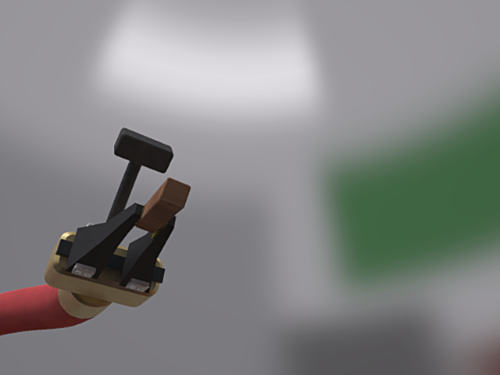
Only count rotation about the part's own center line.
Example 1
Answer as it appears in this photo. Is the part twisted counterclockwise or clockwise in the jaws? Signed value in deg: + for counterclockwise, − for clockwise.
-4

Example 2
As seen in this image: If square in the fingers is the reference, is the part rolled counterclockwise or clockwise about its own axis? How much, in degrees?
Clockwise, 4°
